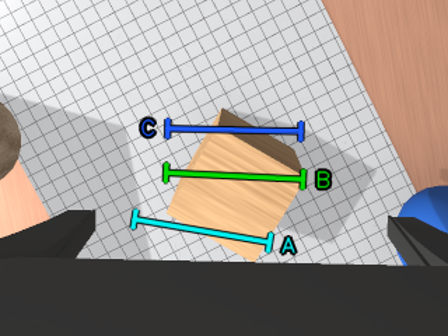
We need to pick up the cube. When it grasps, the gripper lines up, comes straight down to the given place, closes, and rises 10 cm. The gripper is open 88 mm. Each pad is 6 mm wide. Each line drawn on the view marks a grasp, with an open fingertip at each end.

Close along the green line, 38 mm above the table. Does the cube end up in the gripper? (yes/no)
yes
